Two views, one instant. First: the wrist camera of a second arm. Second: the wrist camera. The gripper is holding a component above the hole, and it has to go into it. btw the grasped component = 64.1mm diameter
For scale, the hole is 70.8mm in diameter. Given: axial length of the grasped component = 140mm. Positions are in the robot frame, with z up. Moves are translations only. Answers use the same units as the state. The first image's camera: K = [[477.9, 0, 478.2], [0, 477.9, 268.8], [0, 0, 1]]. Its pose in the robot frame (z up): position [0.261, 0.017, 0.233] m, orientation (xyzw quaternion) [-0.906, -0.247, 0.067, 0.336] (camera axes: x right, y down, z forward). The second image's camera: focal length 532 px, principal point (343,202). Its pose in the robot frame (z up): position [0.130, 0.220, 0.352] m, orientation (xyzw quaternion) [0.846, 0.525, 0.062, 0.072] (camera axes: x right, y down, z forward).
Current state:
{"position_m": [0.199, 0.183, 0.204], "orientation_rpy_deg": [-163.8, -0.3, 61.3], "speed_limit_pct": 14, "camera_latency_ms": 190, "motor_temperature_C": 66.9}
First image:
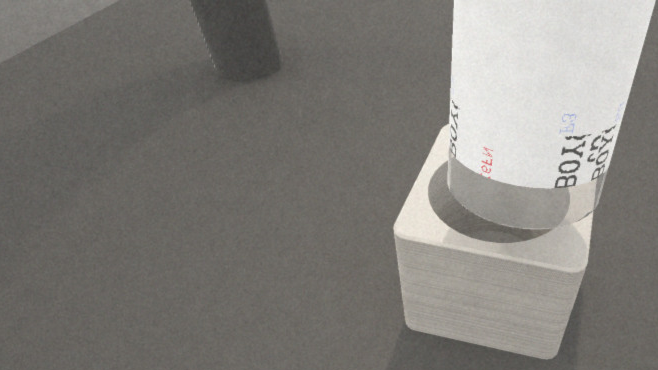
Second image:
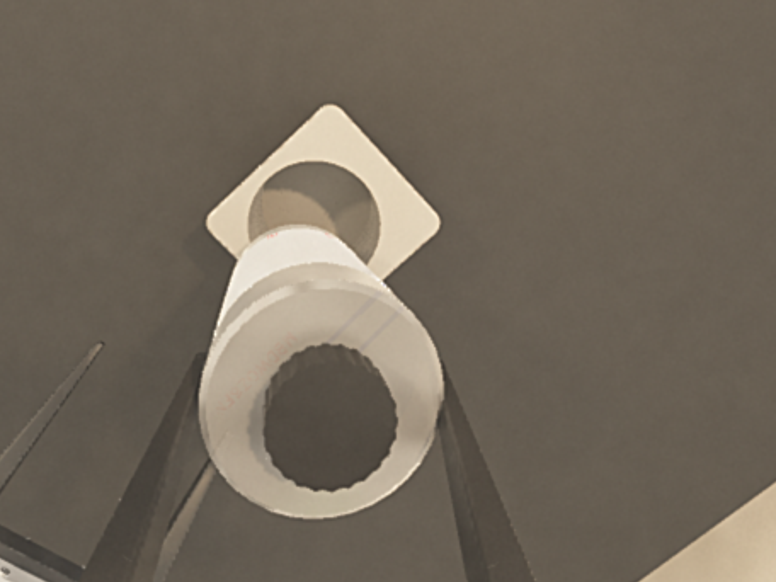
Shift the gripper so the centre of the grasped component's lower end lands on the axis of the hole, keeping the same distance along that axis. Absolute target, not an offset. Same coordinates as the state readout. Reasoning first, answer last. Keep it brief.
Now at [0.199, 0.183, 0.204]
Move by [-0.019, 0.019, 0.000]
x: 0.199 - 0.019 = 0.180
y: 0.183 + 0.019 = 0.202
z: 0.204 + 0.000 = 0.204
Answer: [0.180, 0.202, 0.204]

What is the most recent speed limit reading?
14%

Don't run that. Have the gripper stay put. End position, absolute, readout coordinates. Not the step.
[0.199, 0.183, 0.204]
